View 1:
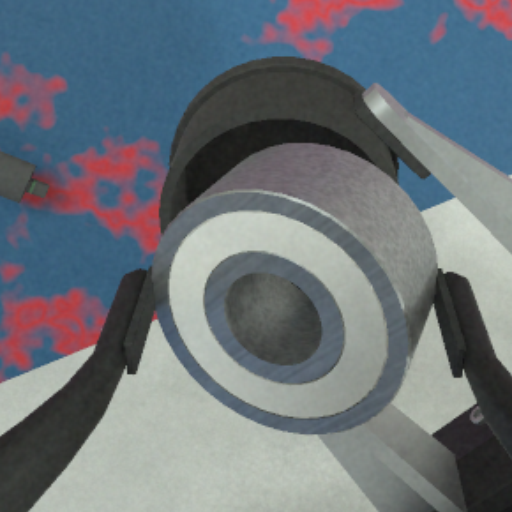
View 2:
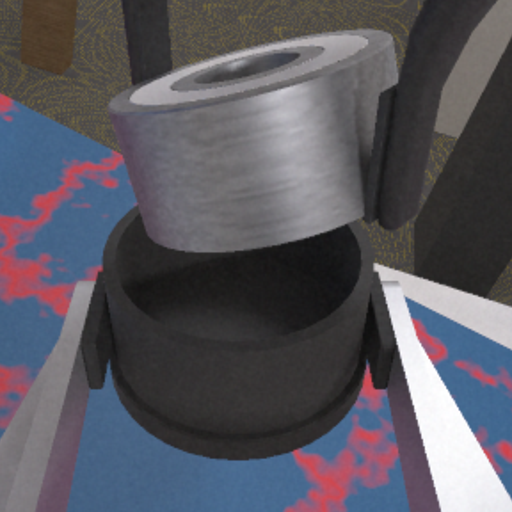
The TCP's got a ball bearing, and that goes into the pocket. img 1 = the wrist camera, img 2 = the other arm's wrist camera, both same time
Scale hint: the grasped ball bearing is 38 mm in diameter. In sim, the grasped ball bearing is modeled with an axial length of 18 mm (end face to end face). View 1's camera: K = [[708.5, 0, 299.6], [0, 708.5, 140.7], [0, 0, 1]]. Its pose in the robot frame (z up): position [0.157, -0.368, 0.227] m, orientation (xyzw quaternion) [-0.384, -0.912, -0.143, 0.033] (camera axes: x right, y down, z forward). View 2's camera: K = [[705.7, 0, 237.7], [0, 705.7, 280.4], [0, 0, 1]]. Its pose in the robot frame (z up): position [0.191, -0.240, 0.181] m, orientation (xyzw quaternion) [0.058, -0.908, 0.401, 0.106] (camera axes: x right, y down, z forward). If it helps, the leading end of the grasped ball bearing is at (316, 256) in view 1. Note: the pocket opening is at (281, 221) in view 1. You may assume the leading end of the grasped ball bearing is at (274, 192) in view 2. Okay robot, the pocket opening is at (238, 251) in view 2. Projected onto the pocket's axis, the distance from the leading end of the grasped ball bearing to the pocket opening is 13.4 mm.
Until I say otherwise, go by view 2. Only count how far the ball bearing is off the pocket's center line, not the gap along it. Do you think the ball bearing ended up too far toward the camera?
Yes
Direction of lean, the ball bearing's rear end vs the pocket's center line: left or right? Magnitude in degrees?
13.9° left
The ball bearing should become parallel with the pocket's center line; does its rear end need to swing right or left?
Right
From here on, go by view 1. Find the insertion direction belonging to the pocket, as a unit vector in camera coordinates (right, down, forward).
[0.00, -0.40, 0.92]
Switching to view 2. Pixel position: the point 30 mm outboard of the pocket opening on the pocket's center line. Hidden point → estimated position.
(238, 72)
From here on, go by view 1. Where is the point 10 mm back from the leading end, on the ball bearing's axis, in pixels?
(292, 290)
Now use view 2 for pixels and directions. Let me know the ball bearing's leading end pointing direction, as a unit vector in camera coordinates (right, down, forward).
[0.23, 0.88, 0.42]
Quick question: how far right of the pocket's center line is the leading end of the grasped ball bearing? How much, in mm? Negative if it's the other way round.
5.3
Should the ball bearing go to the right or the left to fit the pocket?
It should go to the left.
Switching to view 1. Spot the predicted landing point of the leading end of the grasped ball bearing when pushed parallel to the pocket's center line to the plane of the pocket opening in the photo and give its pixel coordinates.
(315, 214)
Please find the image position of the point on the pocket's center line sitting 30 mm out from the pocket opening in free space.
(276, 333)
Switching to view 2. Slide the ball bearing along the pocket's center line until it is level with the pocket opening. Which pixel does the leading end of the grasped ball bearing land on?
(271, 264)
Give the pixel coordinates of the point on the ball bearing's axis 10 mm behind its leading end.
(259, 124)
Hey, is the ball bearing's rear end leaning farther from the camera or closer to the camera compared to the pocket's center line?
Farther
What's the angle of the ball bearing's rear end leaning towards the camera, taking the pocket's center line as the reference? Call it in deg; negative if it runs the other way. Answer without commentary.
-16.5
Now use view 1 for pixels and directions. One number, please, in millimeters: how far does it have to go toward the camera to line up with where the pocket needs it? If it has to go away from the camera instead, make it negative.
-1.5 mm
